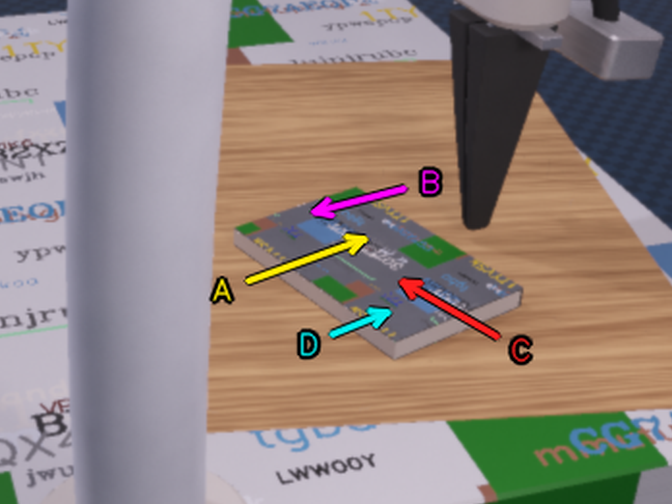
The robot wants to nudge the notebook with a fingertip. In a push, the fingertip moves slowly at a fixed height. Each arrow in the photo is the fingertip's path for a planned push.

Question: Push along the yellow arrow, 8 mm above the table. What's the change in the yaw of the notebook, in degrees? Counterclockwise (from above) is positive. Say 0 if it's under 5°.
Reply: -32
